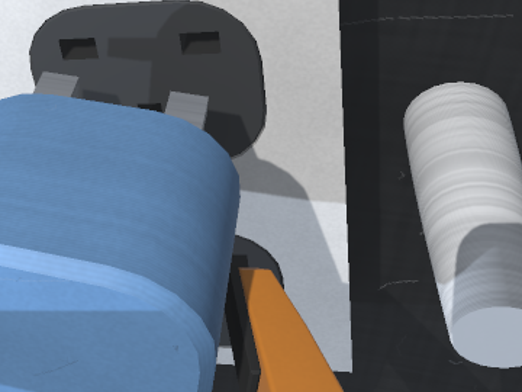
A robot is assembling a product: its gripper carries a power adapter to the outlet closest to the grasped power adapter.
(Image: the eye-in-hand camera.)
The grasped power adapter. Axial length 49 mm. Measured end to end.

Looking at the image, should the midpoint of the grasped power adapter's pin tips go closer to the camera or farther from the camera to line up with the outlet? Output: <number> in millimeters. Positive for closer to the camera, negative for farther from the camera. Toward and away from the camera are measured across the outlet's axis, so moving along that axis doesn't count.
3
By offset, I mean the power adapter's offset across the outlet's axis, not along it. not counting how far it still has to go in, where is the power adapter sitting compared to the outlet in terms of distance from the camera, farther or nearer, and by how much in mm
farther, 3 mm
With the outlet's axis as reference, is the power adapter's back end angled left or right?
Left
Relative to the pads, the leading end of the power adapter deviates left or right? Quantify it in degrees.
Right, 15 degrees
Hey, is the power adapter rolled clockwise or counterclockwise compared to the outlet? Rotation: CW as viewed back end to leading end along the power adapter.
Clockwise
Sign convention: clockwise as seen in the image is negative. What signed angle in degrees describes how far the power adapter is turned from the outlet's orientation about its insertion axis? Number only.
-12
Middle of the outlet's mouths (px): (146, 89)
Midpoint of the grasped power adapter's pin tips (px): (122, 134)
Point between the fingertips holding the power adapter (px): (68, 283)
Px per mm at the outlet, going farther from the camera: 4.3
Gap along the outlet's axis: 10 mm
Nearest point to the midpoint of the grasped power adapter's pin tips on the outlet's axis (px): (137, 124)
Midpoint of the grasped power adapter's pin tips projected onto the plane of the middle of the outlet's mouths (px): (132, 99)
